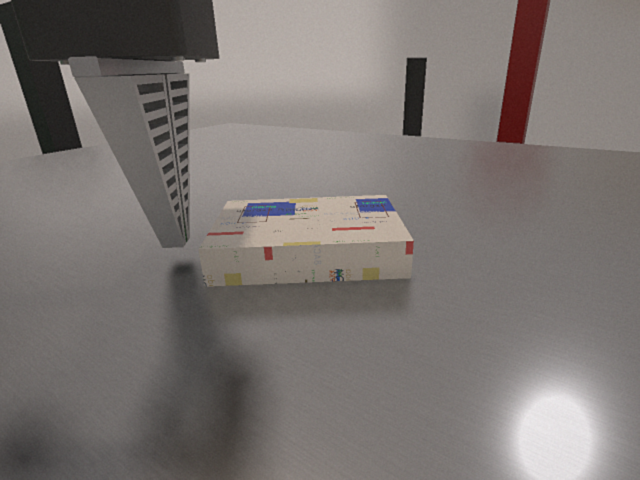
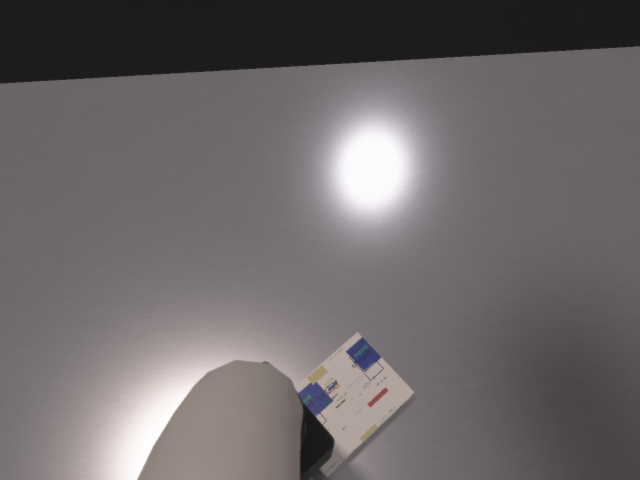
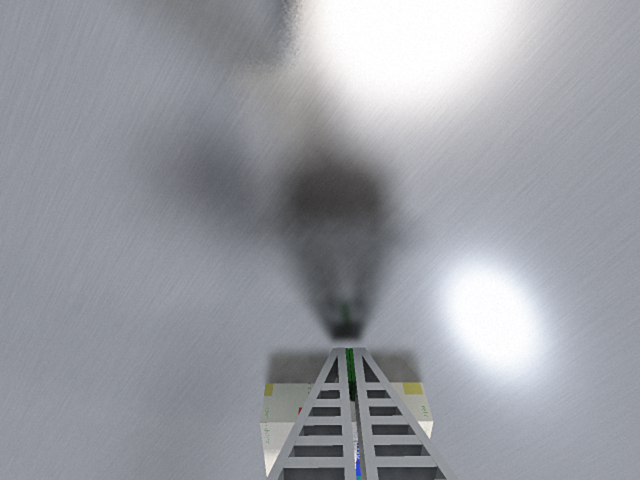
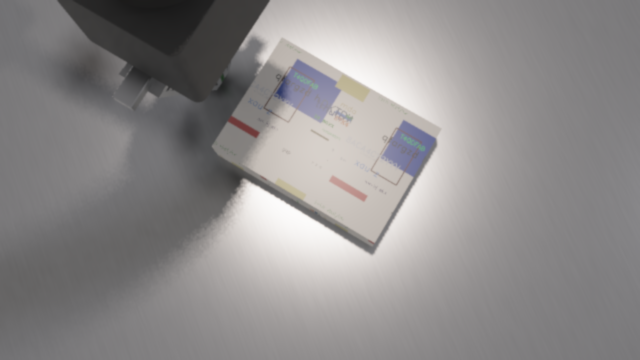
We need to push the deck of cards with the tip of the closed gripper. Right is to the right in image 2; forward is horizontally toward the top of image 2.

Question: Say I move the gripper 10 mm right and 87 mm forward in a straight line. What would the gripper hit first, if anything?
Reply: The deck of cards
